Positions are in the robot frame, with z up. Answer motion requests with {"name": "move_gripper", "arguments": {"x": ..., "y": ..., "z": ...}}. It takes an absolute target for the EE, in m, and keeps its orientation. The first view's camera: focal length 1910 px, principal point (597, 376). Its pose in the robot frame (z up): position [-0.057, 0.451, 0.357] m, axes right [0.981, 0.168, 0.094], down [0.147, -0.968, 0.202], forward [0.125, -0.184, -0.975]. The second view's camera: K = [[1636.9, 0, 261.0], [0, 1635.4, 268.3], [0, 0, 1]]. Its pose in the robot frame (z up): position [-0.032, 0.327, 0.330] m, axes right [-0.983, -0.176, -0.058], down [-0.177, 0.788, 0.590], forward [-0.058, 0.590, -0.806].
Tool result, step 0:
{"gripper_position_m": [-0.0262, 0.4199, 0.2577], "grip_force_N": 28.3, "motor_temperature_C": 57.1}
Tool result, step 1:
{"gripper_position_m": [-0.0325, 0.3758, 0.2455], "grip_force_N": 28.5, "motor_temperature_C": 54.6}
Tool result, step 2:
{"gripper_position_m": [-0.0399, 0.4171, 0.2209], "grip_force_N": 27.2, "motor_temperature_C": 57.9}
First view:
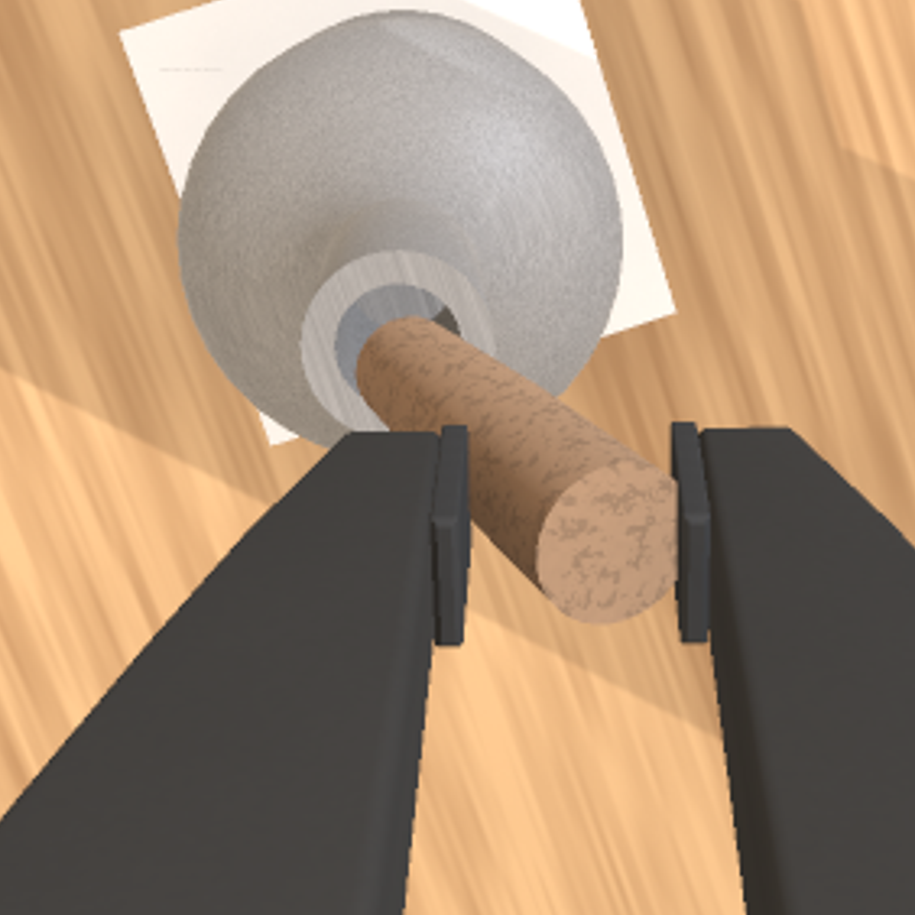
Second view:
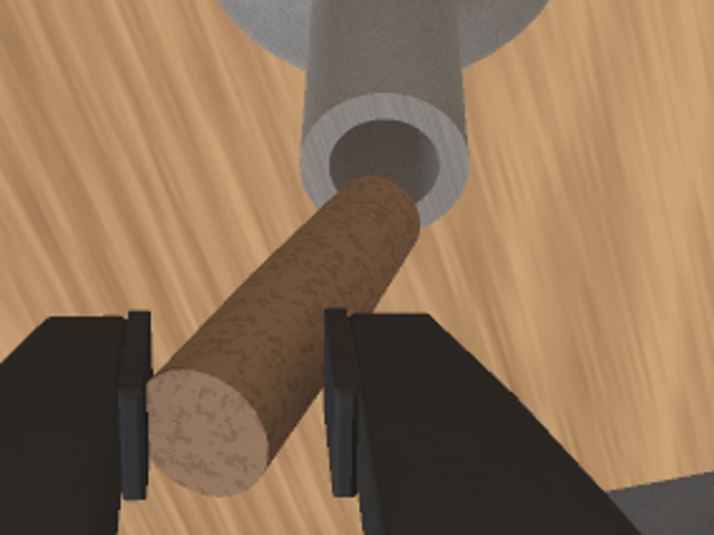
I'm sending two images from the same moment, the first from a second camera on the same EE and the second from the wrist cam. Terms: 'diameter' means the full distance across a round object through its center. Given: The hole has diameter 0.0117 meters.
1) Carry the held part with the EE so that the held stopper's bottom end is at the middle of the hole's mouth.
{"name": "move_gripper", "arguments": {"x": -0.0407, "y": 0.4170, "z": 0.2111}}
